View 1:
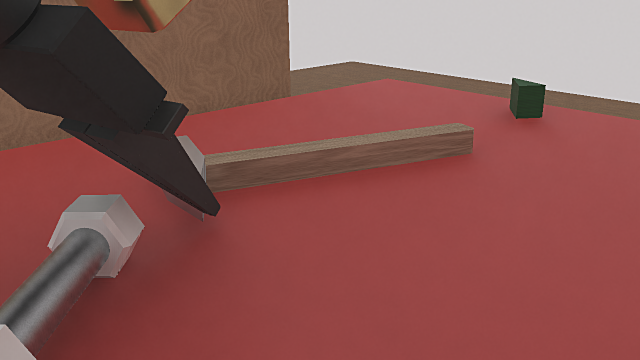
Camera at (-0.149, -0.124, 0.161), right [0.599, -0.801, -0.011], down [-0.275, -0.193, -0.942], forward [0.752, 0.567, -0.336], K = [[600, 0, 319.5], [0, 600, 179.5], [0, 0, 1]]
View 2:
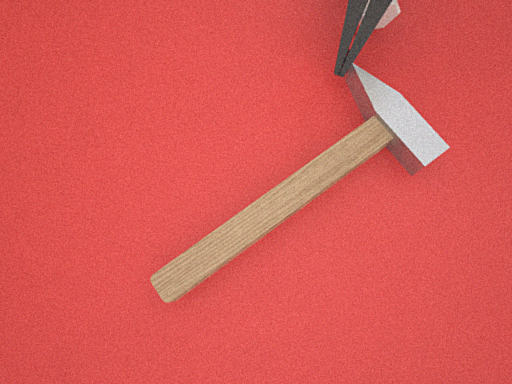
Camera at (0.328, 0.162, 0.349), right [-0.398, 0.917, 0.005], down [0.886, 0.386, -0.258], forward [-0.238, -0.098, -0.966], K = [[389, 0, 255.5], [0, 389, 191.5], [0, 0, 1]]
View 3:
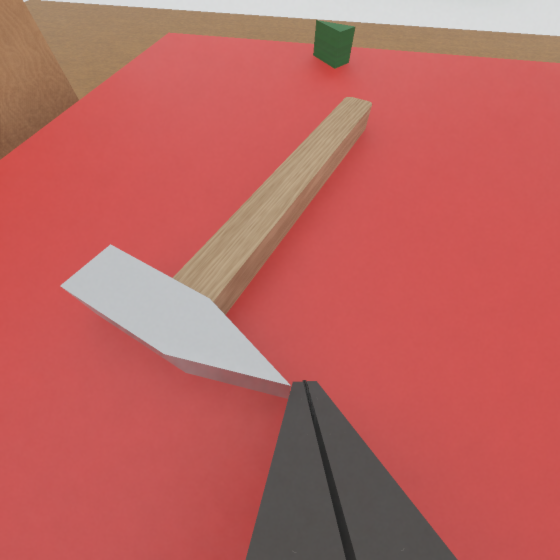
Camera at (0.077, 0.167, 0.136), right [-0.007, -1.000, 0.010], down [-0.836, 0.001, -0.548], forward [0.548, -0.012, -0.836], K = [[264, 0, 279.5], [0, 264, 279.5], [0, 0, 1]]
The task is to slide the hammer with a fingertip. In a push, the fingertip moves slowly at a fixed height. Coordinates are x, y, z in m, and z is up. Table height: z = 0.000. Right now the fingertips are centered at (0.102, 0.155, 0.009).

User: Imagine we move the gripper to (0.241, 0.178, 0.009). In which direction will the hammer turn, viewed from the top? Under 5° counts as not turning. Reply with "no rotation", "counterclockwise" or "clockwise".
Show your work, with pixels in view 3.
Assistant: The push goes from (304, 387) to (261, 189).
In view 3, it goes mostly up.
The center of mass is at (190, 294). Projected to the push's height, it's at (193, 299).
The push's line passes right of the center of mass.
Pushing up, right of the center of mass, turns it counterclockwise.
Answer: counterclockwise

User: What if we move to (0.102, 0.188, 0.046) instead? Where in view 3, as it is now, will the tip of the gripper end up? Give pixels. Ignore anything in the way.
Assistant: (214, 364)
